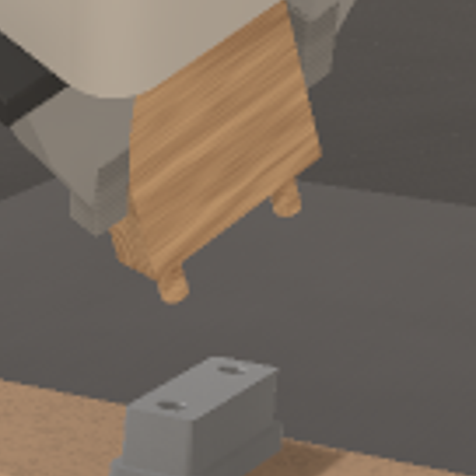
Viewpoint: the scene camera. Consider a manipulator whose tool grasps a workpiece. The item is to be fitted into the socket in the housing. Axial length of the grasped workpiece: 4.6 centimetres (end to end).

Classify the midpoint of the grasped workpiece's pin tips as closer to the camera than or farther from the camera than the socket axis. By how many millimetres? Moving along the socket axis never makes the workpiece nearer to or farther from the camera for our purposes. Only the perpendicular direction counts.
Unclear from this view: somewhere between 11.0 mm closer and 1.0 mm closer. I'd look again from closer, or from another side.
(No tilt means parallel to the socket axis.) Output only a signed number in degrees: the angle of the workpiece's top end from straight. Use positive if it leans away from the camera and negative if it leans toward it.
-26
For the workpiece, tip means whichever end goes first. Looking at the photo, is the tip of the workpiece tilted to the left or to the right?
To the right.
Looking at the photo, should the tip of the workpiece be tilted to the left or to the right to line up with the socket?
To the left.
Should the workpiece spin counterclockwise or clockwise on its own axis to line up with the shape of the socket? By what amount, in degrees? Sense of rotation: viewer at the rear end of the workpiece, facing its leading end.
25° counterclockwise
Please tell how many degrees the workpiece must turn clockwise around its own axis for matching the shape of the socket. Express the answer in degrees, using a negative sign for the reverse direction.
-25
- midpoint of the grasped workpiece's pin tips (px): (232, 252)
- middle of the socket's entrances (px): (203, 387)
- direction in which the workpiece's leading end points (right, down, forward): [0.33, 0.75, 0.57]
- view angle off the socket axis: 73°
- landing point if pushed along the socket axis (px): (220, 396)
